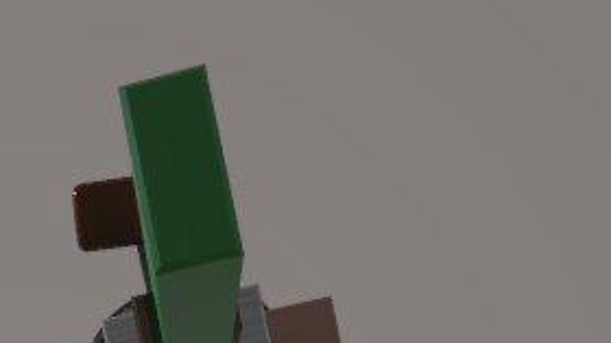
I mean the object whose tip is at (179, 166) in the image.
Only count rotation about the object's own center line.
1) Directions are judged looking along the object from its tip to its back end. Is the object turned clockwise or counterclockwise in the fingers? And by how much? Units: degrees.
0 degrees
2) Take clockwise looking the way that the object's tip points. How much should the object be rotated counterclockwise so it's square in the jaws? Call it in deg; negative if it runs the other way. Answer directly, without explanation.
0
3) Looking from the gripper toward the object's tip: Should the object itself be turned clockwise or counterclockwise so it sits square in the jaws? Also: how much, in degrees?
0 degrees
